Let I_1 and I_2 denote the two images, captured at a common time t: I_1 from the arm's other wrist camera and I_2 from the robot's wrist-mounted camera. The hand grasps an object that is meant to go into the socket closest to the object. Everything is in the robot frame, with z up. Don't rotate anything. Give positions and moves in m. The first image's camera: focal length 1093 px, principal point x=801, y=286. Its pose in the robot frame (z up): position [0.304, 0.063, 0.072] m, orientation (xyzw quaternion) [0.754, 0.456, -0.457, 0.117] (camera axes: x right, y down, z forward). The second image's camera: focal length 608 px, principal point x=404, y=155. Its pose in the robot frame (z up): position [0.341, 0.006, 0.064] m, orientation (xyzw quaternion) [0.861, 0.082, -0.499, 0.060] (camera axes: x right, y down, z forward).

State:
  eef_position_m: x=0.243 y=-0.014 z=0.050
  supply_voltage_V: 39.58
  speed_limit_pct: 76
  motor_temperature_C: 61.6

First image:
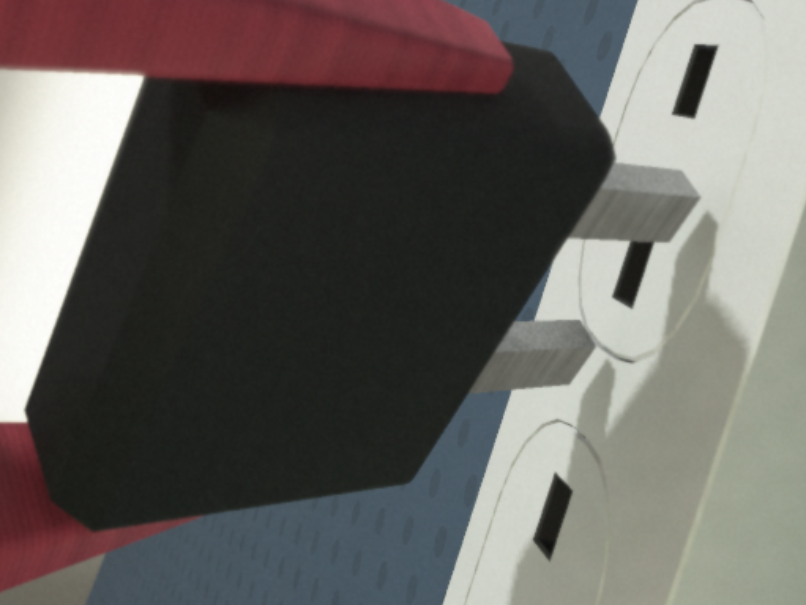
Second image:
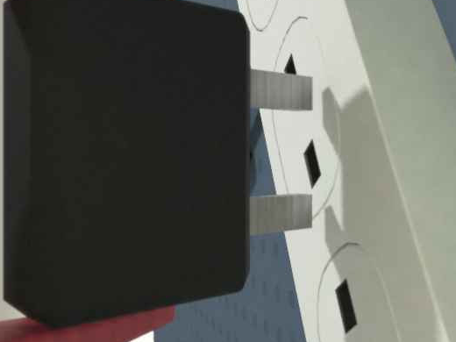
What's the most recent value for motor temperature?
61.6 C
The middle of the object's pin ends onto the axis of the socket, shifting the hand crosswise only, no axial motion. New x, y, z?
x=0.230 y=-0.009 z=0.050
